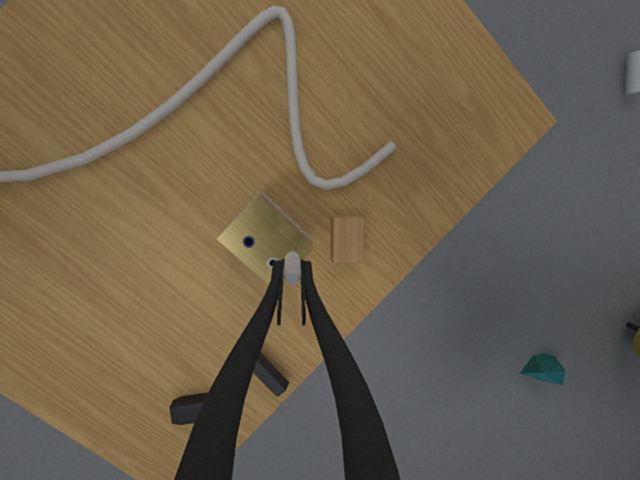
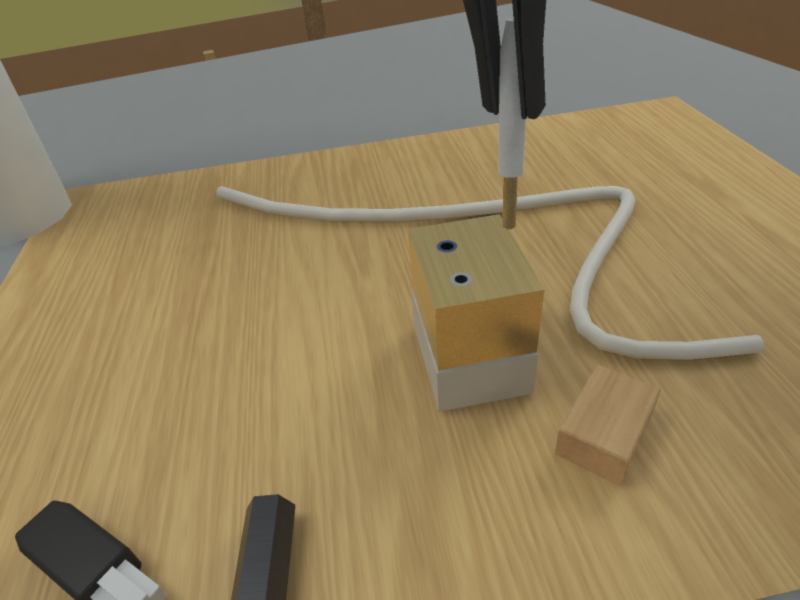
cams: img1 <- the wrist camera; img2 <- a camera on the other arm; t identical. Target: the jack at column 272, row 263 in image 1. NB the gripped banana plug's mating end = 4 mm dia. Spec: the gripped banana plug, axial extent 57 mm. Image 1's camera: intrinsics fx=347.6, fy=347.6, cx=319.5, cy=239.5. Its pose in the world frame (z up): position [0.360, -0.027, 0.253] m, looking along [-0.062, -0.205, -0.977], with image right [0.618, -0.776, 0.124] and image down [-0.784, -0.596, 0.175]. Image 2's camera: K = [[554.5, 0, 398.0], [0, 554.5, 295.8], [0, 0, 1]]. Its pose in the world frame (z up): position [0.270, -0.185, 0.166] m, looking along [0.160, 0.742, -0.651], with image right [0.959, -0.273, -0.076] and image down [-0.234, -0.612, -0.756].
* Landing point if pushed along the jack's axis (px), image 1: (291, 246)
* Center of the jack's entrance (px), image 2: (461, 279)
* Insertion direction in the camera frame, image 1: [-0.12, -0.17, 0.98]
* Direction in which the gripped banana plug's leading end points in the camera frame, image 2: [0.09, 0.79, 0.60]
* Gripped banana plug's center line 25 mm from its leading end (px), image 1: (292, 261)
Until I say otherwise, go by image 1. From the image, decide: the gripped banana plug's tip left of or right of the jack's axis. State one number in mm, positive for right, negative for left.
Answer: 10.8
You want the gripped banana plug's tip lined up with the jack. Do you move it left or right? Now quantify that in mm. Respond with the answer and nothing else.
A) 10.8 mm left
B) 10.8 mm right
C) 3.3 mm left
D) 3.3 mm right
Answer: A
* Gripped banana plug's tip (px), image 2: (508, 227)
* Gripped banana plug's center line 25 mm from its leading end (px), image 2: (511, 148)
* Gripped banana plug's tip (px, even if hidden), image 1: (292, 252)
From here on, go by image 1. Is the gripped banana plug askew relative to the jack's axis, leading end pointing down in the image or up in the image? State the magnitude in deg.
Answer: 2 degrees down
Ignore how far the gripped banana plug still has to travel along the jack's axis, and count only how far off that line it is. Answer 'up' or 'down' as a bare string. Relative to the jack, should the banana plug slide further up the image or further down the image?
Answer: down
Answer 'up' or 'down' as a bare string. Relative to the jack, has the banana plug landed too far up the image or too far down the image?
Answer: up
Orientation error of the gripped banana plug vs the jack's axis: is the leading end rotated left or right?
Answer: Right
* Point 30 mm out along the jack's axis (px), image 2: (460, 197)
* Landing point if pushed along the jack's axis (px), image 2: (506, 273)
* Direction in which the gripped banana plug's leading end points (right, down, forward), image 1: [-0.08, -0.14, 0.99]
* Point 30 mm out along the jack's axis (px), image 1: (272, 277)
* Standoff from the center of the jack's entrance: 17.6 mm
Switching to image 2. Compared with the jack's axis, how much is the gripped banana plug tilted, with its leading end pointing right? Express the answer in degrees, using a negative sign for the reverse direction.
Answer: 1
